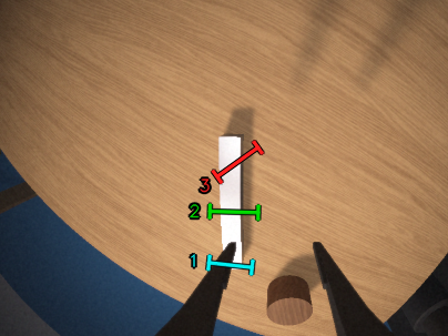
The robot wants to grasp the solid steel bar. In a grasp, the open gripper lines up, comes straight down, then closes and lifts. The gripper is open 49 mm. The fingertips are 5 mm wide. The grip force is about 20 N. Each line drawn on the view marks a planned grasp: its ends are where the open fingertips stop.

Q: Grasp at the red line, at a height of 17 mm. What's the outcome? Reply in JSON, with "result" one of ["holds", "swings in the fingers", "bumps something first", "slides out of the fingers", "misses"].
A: {"result": "swings in the fingers"}
